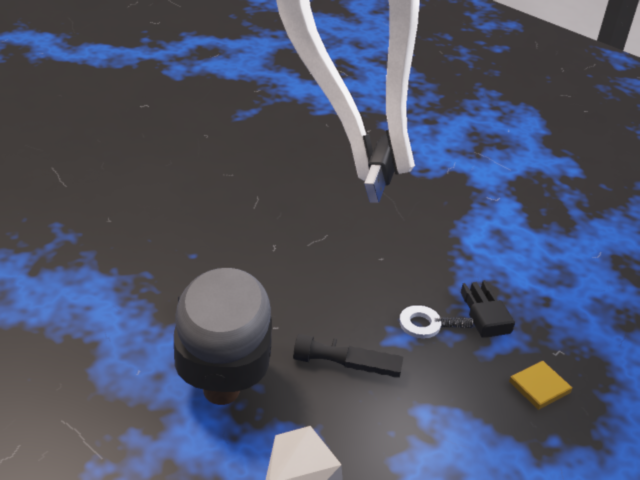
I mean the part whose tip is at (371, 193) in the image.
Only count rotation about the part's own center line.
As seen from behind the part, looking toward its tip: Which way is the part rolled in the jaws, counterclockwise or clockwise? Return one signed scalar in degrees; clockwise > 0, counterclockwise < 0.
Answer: -13
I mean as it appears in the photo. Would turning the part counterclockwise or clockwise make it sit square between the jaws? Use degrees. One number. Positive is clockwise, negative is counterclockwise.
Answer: -13
